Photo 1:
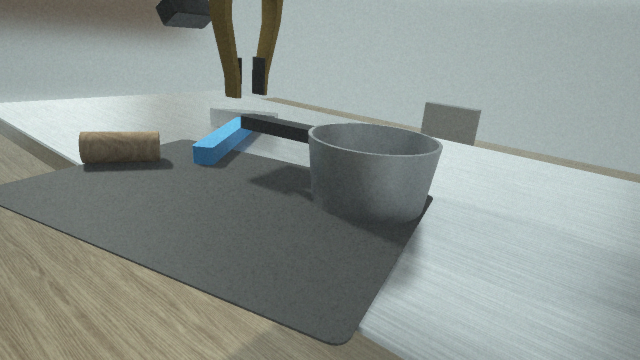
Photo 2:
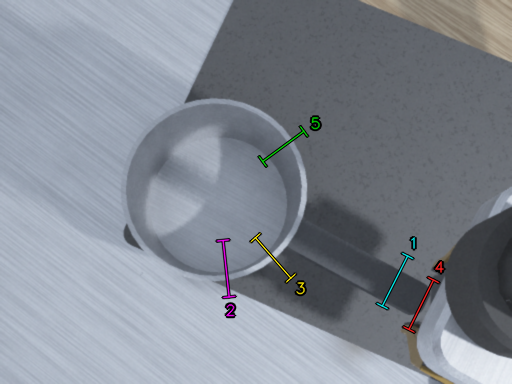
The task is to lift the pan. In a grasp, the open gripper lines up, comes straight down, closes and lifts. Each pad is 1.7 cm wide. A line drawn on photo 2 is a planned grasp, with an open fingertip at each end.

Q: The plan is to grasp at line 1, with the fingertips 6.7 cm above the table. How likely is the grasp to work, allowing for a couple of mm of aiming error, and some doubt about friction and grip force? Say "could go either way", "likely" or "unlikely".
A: unlikely
